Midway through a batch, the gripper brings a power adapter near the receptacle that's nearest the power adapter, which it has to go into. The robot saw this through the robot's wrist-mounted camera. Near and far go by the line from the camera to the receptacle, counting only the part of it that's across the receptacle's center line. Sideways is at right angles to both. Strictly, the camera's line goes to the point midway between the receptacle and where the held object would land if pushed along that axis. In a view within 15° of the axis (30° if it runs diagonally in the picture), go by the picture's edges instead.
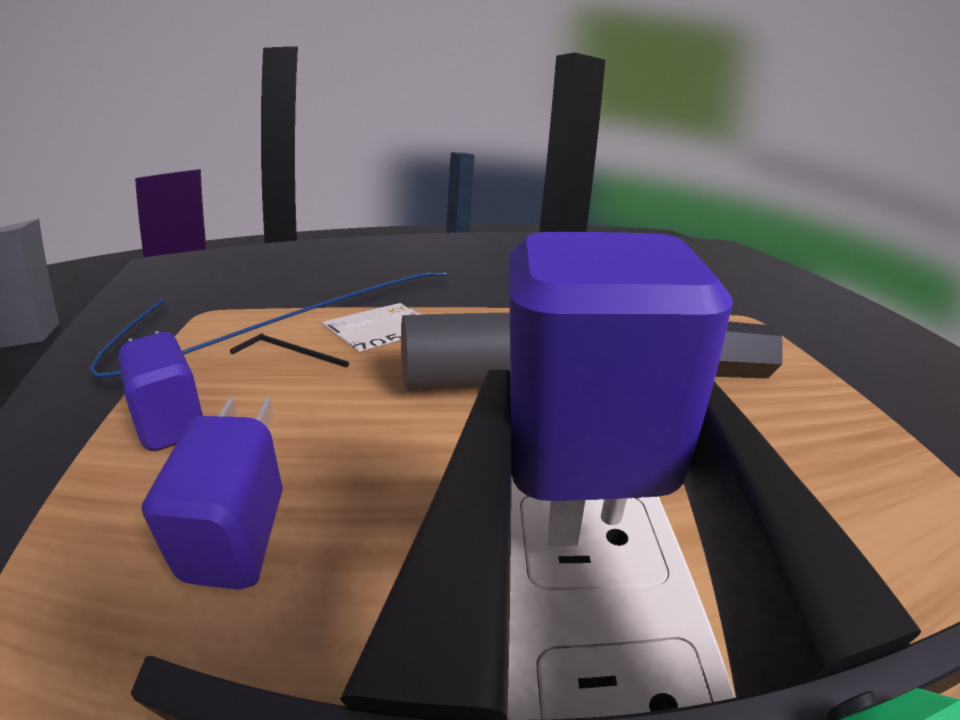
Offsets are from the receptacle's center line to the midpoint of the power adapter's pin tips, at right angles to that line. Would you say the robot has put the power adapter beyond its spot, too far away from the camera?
No
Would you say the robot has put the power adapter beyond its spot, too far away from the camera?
No
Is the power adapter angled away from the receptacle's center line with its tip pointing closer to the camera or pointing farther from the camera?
farther
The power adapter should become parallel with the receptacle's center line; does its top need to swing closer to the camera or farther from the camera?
farther
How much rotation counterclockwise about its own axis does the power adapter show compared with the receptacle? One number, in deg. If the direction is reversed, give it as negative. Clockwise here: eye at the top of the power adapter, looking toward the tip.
-3
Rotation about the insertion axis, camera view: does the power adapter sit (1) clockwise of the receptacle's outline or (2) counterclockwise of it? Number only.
1
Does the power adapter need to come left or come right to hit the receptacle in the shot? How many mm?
Right, 3.0 mm
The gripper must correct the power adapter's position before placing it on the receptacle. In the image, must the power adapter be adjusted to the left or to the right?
To the right
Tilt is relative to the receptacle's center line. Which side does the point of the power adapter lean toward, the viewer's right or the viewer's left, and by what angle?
The viewer's right, 4°
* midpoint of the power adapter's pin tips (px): [584, 519]
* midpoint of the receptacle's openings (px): [592, 537]
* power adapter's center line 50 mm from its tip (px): [612, 304]
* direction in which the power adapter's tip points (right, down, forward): [0.05, 0.84, 0.54]
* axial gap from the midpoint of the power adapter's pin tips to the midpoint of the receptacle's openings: 6.8 mm
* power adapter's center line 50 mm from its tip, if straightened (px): [638, 292]
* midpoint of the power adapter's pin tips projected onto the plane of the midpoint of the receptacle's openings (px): [577, 540]
